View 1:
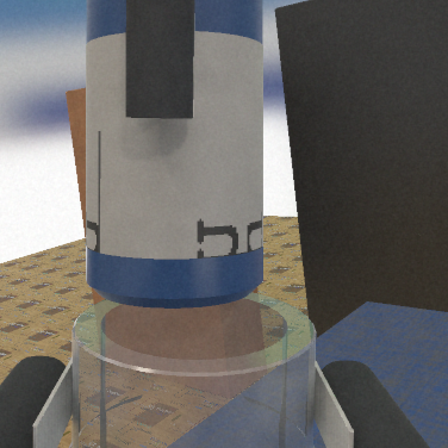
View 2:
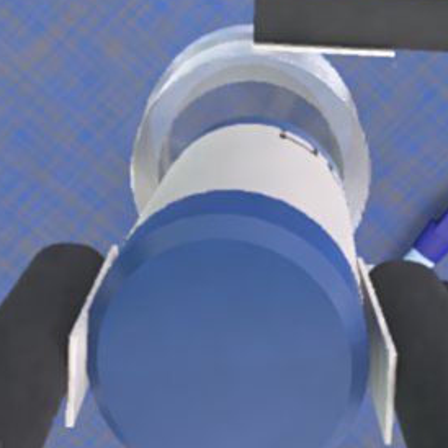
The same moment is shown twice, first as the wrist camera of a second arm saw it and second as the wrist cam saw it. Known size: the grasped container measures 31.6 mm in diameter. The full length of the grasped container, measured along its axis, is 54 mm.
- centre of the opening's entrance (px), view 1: (194, 320)
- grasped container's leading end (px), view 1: (175, 288)
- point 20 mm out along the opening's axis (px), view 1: (195, 212)
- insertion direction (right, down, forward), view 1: [-0.01, 1.00, 0.06]
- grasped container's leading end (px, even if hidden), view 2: (255, 203)
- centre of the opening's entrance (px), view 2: (250, 173)
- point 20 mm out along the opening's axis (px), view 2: (250, 208)
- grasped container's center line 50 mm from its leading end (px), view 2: (226, 345)
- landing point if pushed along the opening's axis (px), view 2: (254, 193)
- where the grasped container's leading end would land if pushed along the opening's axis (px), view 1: (174, 322)

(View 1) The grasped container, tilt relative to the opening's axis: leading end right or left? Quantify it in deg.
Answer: right, 1 deg

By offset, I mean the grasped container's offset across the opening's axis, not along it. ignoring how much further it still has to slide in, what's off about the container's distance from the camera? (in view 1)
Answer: it's too close

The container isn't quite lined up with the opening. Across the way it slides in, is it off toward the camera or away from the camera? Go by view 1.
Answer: toward

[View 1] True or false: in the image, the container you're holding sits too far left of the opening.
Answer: True

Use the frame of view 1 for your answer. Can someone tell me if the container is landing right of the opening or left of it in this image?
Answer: It's landing left of it.

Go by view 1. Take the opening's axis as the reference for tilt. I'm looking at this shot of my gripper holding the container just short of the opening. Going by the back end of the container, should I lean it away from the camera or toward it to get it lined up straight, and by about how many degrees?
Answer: Toward the camera, 4°

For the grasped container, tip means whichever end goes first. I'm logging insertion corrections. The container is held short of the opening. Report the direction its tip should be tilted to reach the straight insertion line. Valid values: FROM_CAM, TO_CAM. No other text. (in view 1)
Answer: FROM_CAM

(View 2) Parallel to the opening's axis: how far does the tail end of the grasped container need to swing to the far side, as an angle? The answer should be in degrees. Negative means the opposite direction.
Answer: -1

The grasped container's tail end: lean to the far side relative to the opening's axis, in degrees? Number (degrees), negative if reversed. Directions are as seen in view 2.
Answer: +1

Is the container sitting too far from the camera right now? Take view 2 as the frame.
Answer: Yes

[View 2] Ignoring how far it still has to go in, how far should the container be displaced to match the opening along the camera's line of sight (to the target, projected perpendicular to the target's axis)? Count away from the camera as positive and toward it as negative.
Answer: -4 mm
